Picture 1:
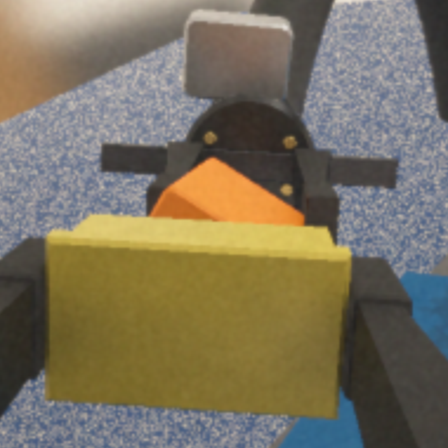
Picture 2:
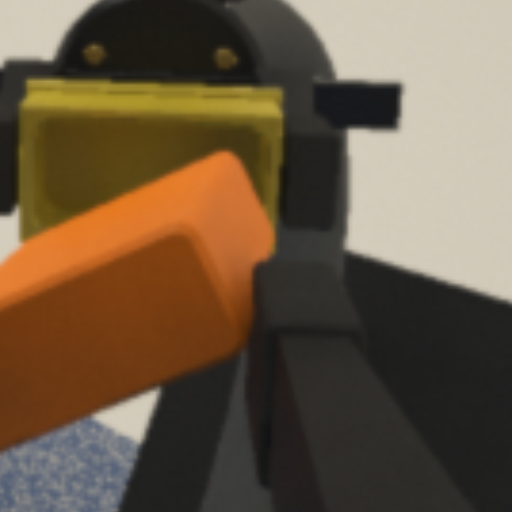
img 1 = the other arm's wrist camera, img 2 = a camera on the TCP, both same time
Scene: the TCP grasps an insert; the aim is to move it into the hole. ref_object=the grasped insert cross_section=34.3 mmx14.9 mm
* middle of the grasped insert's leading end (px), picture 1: [214, 250]
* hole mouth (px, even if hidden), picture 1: [205, 282]
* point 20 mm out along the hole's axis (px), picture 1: [212, 253]
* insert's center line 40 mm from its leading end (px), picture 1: [242, 212]
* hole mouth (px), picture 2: [148, 180]
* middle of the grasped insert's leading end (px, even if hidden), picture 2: [145, 243]
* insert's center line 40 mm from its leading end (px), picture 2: [83, 329]
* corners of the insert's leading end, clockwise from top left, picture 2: [24, 247], [230, 153], [271, 238], [65, 327]
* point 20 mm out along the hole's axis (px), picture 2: [145, 207]
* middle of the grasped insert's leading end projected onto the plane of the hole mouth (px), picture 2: [150, 194]
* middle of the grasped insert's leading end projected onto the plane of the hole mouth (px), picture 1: [203, 295]

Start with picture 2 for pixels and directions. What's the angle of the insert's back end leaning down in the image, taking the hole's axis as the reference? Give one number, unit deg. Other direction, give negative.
-1

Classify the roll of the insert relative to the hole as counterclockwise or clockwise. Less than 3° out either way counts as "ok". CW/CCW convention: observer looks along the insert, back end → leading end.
counterclockwise

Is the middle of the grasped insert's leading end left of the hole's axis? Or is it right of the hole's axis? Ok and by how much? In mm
right, 0.3 mm

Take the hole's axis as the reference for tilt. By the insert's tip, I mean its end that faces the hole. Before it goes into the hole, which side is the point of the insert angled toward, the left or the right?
It's angled toward the right.

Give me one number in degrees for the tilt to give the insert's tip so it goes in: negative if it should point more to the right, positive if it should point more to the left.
+8°

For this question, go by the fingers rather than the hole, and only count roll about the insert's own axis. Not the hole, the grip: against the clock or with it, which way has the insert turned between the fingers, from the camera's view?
against

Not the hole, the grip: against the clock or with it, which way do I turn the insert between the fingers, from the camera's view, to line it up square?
with

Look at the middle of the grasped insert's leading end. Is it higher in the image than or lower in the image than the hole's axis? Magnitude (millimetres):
lower, 2.5 mm

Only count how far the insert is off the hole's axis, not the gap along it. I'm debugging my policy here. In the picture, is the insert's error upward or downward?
Downward

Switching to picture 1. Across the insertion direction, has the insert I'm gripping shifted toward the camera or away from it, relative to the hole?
It has shifted away from the camera.

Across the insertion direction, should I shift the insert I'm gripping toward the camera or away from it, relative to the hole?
I should shift it toward the camera.
